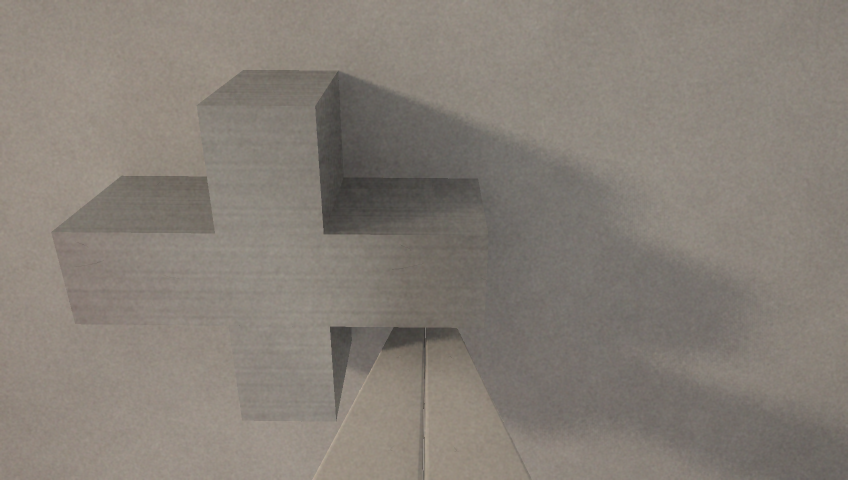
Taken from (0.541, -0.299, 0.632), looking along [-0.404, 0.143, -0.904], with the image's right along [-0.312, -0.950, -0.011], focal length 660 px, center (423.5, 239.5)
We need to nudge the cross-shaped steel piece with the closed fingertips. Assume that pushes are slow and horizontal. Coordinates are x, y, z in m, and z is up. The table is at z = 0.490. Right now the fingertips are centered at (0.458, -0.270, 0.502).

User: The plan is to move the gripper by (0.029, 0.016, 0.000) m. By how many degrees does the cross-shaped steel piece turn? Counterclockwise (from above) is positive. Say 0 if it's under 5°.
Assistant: 0
